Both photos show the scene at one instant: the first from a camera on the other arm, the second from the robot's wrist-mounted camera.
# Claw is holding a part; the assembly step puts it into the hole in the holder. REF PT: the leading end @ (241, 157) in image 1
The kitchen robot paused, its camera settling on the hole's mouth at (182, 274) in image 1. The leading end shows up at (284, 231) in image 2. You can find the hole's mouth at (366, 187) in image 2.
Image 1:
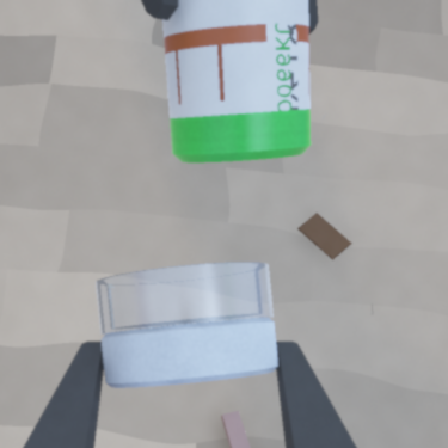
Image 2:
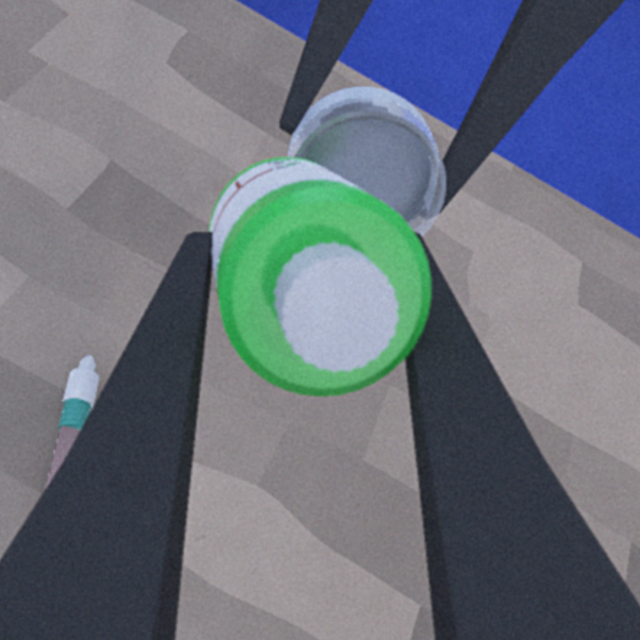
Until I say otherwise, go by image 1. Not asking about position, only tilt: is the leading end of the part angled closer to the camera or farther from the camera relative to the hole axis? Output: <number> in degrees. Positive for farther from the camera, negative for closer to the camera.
16

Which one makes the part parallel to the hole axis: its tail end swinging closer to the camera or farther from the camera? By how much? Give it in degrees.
farther, 16 degrees

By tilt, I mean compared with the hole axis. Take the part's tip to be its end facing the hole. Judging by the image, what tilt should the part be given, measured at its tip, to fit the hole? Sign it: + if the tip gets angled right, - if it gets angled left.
2°

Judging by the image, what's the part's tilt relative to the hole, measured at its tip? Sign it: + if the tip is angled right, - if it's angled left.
-2°

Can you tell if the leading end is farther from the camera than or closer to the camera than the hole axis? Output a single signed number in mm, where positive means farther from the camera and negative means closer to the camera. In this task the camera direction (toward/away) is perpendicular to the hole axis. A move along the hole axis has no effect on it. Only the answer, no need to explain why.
11.4

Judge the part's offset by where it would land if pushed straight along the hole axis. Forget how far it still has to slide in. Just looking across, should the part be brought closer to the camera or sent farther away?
closer
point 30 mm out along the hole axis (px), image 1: (168, 143)
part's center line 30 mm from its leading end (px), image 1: (235, 23)
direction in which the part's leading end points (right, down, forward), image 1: [0.07, 0.95, 0.29]
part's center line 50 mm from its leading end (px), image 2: (313, 274)
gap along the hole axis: 27.5 mm
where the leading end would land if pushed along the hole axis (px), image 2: (286, 187)
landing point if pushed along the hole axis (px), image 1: (252, 271)

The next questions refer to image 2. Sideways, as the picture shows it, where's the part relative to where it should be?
Too far left

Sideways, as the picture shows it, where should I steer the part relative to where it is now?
Further right

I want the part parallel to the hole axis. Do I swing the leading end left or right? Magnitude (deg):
right, 8 degrees
